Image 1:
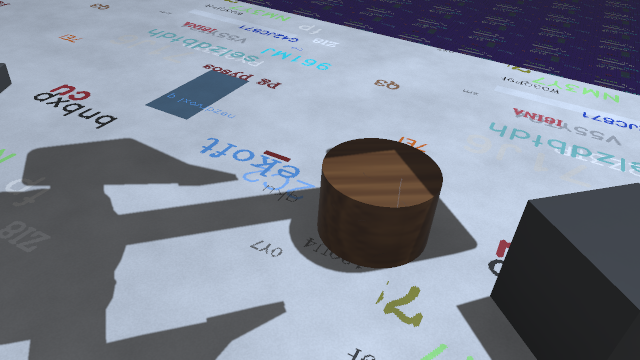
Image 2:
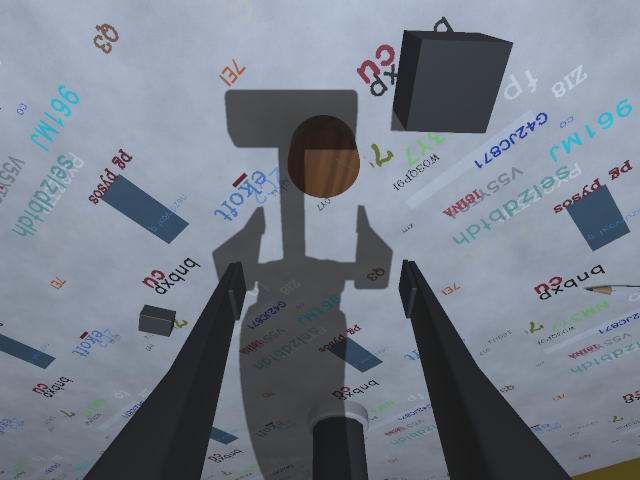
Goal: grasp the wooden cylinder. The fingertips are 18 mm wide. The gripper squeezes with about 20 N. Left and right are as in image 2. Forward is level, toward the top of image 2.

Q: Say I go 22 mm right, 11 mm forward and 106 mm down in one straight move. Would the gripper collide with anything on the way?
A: No
